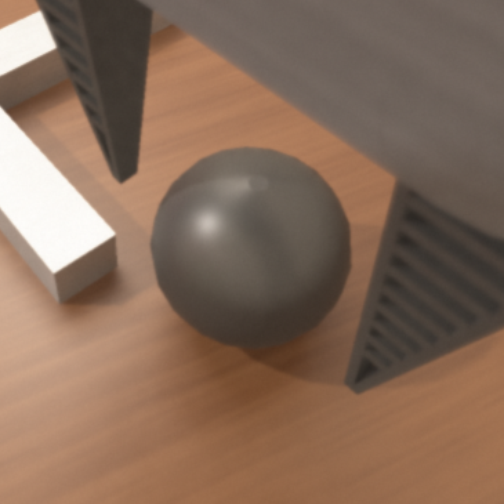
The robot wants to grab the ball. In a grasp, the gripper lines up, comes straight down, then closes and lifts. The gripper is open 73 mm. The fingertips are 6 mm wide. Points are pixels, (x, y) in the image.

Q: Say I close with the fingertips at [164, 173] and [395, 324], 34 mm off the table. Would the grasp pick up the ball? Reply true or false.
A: true
